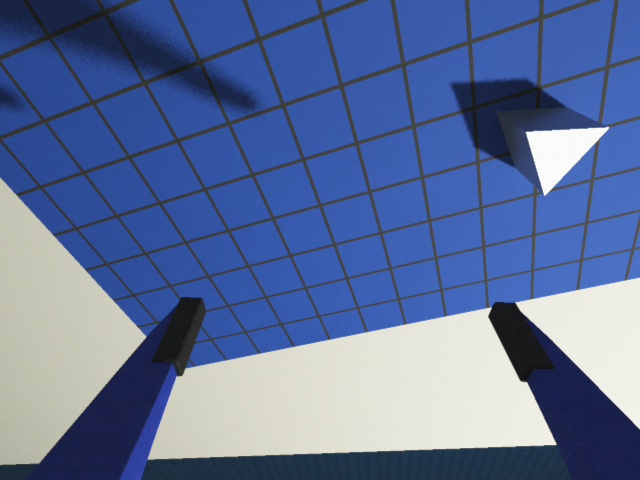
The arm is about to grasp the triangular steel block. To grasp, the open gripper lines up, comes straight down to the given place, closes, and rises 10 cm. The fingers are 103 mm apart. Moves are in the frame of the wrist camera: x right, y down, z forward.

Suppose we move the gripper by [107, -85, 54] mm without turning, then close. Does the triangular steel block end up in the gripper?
Yes.

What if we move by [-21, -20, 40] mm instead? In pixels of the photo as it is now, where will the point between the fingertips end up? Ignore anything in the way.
[296, 248]

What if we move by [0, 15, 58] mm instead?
[338, 315]

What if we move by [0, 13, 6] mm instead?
[346, 339]

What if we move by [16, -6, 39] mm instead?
[375, 278]
